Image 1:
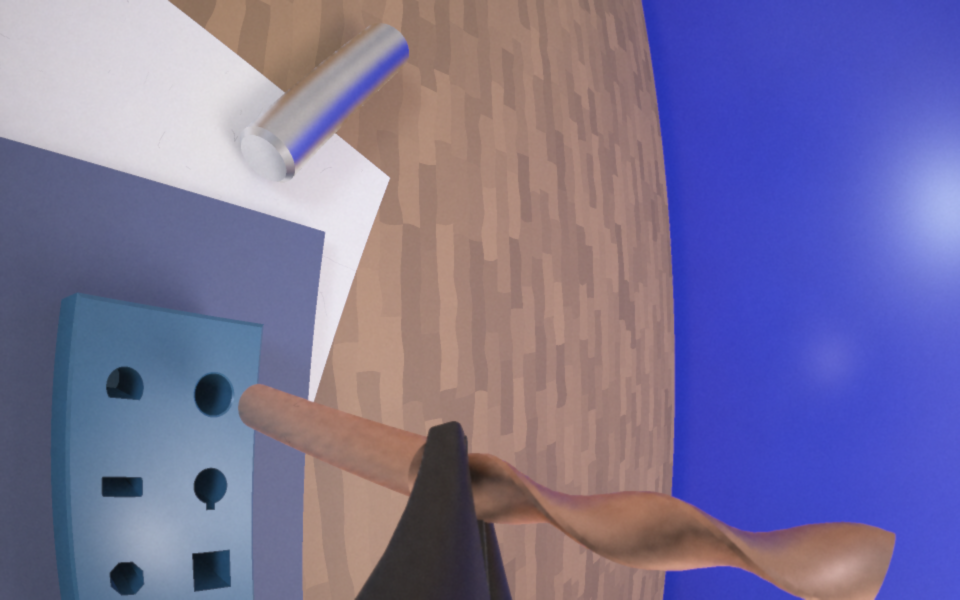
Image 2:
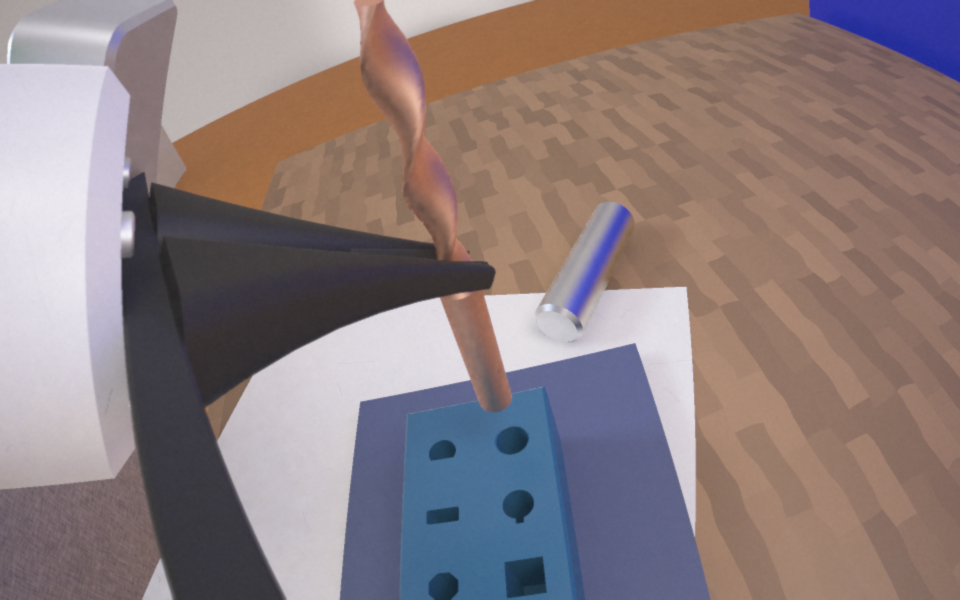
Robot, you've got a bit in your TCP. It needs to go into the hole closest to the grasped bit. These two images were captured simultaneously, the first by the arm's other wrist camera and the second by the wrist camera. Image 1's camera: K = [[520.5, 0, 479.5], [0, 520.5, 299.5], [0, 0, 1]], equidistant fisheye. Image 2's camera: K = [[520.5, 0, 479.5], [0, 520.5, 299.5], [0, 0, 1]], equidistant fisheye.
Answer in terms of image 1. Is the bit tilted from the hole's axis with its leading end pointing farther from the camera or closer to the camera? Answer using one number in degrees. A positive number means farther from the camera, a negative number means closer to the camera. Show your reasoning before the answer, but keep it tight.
Leading end at x=255, y=405
50 mm back along its center line: x=458, y=479
If it were straight, that would be at x=444, y=448
The difference has a component of 21.6 px farther from the camera
At about 4.98 px/mm, that's 21.6 / 4.98 = 4.3 mm
Its rear end leans asin(4.3 / 50) = 5° that way, so its leading end points closer to the camera
Answer: -5
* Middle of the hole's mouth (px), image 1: x=214, y=394
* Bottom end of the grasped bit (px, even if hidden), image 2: x=495, y=399
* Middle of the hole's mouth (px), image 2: x=511, y=439
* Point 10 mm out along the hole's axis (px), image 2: x=504, y=421
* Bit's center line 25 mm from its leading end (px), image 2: x=477, y=343
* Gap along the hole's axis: 20.4 mm
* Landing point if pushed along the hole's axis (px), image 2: x=512, y=439
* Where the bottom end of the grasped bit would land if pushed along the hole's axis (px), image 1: x=215, y=394

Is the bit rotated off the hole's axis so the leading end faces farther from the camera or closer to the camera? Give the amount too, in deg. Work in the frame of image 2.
6° farther

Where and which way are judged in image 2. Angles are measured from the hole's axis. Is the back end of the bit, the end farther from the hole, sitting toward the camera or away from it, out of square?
Toward the camera
